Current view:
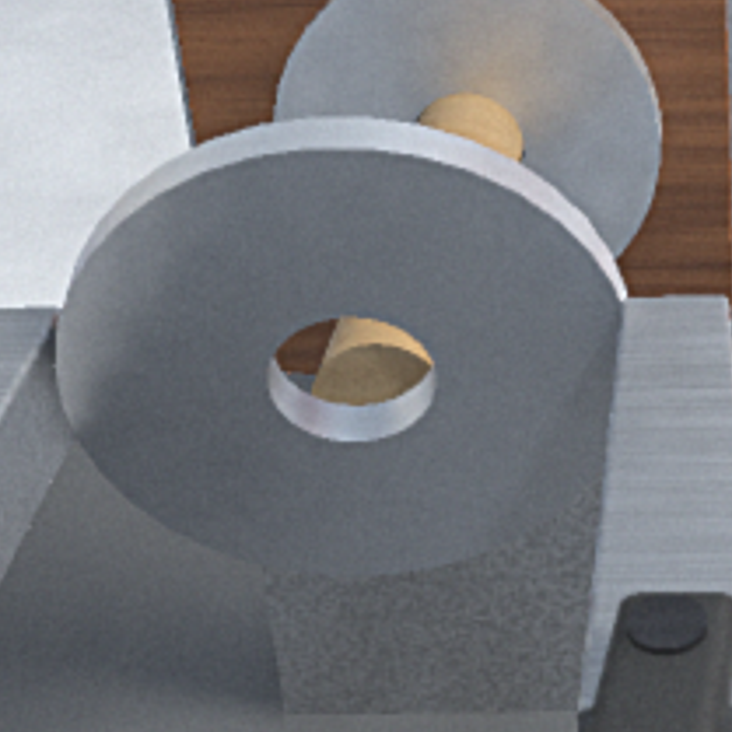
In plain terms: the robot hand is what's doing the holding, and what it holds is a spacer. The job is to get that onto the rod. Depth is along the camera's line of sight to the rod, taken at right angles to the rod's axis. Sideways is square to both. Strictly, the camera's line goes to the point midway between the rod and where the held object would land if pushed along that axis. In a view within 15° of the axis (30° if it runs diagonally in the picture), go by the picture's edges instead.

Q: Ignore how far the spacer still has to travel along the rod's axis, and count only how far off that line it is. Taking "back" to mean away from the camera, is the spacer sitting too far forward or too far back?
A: too far forward
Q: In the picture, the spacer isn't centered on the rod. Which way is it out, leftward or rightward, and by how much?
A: Leftward, 3.5 mm
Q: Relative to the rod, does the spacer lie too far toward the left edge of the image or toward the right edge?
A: It lies too far toward the left edge.
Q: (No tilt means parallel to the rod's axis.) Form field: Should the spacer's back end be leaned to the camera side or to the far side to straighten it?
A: The back end should be leaned 8° to the camera side.
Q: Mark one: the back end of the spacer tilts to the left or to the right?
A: right
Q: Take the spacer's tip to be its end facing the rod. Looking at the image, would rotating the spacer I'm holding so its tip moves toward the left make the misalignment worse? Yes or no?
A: Yes
